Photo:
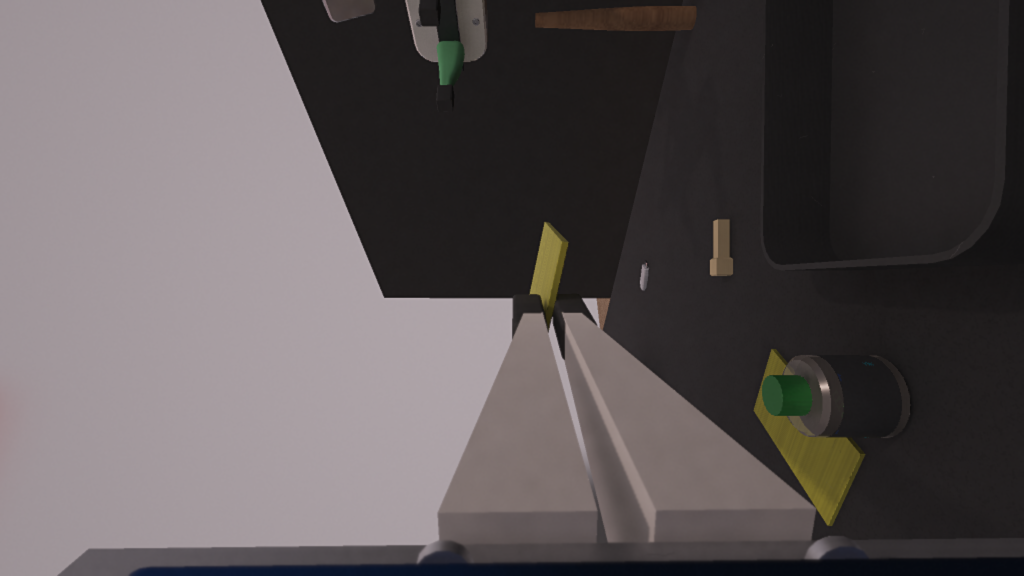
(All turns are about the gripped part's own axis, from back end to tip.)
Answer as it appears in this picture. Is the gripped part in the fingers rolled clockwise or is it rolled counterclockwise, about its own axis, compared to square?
clockwise
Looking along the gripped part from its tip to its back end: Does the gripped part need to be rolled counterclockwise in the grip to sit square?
no
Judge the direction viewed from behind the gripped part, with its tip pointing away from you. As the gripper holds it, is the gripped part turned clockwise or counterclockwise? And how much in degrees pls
clockwise, 12°
